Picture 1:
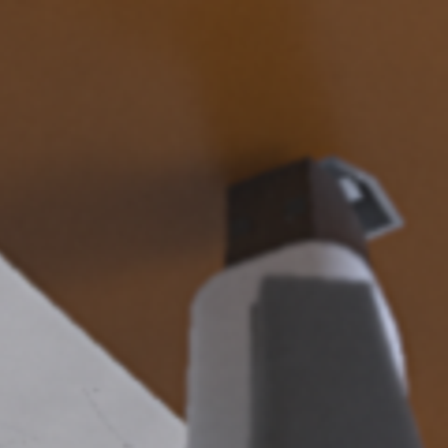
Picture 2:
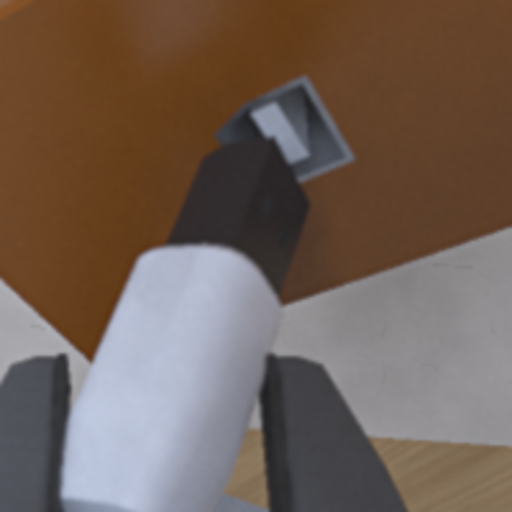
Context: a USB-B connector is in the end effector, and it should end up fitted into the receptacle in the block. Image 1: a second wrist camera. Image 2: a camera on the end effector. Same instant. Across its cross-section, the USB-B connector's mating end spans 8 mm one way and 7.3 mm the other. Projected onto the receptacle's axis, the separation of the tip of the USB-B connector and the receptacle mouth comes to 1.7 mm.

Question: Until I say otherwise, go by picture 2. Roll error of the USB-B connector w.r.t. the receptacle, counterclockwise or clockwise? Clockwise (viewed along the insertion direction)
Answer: Clockwise
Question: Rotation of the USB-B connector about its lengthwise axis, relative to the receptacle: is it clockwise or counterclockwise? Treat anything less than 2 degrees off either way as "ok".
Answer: Clockwise
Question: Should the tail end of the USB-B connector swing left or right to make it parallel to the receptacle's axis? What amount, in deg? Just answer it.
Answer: 17 degrees right
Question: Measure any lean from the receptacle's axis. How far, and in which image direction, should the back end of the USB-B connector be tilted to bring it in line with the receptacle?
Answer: 17° to the right
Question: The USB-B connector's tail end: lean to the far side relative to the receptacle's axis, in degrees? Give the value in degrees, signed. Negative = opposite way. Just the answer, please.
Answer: 7
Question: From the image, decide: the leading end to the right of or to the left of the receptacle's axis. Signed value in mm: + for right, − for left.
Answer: -2
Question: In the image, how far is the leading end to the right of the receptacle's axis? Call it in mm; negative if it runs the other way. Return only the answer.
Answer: -2
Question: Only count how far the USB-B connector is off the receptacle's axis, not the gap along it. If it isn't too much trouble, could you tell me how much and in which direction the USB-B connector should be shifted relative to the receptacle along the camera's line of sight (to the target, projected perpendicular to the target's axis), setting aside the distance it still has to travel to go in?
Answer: 2 mm toward the camera
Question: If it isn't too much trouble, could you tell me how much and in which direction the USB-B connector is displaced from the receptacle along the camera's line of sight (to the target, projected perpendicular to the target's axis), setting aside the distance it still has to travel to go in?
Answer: 2 mm away from the camera
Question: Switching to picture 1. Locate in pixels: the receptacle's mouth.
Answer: (312, 214)
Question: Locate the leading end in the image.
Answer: (288, 214)
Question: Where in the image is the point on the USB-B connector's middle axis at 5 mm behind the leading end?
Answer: (291, 257)
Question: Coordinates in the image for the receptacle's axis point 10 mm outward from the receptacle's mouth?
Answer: (337, 335)
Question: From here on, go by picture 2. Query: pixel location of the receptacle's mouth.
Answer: (281, 141)
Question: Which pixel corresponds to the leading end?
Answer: (254, 173)
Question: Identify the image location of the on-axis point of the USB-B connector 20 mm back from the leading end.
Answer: (178, 372)
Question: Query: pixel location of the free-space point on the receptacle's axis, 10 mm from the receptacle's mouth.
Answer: (285, 225)
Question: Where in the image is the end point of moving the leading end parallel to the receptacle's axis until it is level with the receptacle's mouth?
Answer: (254, 160)
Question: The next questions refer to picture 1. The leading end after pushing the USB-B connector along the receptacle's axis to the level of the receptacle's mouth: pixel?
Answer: (284, 194)
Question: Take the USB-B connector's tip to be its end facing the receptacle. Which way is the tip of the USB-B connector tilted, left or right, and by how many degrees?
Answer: Right, 4 degrees
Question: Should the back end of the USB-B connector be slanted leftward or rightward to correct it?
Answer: It should be slanted rightward.
